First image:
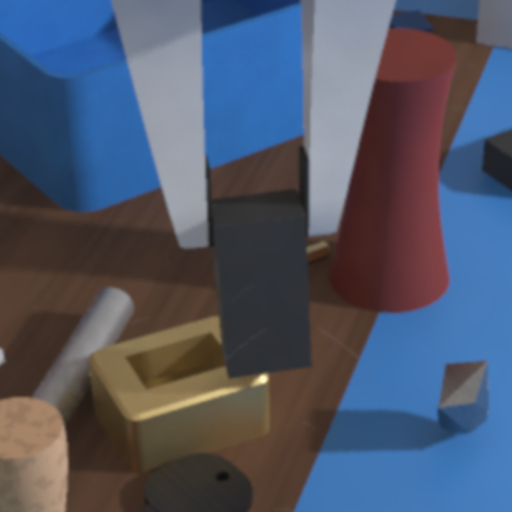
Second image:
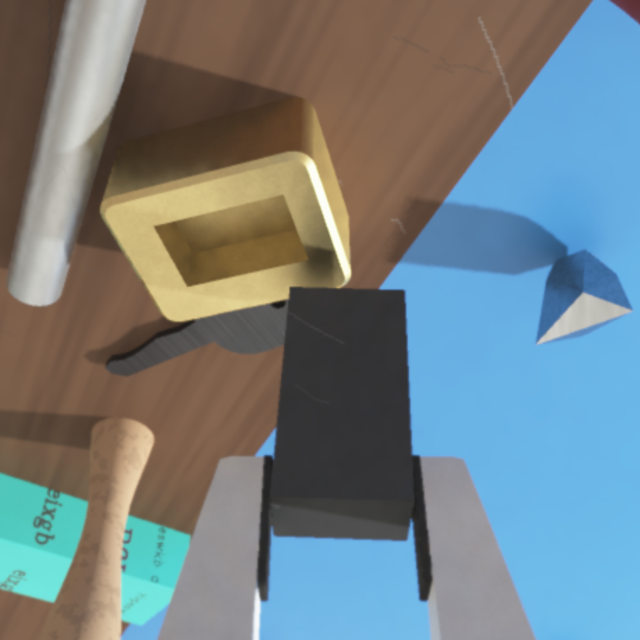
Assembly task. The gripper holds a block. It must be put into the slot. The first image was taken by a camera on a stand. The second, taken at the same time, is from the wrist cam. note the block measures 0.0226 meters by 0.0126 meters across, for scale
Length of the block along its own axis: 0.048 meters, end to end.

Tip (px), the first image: (266,358)
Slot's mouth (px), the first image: (179,360)
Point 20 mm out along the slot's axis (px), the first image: (175,301)
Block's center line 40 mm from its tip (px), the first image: (258,235)
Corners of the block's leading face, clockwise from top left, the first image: (221,350), (303,338), (311,367), (228,379)
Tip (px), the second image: (346,310)
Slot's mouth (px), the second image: (232,243)
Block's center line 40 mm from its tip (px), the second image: (342,476)
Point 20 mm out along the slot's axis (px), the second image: (224,314)
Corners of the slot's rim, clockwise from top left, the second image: (153,226), (283,194), (308,260), (187,287)
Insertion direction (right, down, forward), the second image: [0.00, -0.76, 0.65]
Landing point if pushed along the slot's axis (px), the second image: (345,289)
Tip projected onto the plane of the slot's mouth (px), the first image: (266,377)

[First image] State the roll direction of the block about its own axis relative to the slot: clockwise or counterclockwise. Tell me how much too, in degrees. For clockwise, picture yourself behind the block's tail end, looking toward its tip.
Clockwise, 16°

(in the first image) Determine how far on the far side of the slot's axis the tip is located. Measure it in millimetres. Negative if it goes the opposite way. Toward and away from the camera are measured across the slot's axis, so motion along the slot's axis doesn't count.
-9

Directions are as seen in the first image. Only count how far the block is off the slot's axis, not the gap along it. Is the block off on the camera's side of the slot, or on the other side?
the camera's side

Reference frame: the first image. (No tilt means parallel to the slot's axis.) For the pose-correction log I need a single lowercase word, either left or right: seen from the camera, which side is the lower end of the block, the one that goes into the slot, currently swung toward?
right

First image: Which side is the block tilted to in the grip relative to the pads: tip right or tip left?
Right
